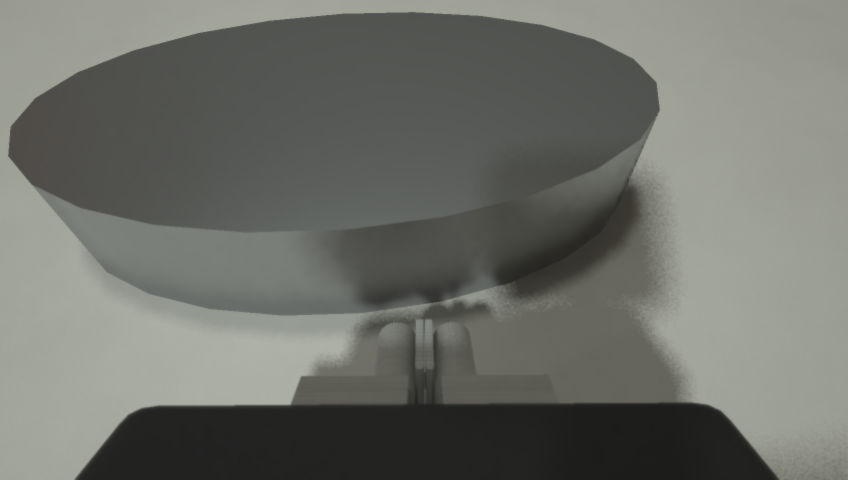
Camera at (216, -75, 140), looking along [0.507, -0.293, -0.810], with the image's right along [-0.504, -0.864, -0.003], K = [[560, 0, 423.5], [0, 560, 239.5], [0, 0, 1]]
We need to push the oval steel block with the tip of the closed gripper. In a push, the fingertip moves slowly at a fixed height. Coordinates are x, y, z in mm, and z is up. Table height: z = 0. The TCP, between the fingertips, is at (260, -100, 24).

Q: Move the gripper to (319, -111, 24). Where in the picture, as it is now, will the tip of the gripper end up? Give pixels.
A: (352, 173)

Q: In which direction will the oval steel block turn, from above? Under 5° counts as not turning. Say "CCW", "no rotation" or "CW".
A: no rotation

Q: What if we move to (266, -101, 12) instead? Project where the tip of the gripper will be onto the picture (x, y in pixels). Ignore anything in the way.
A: (414, 361)
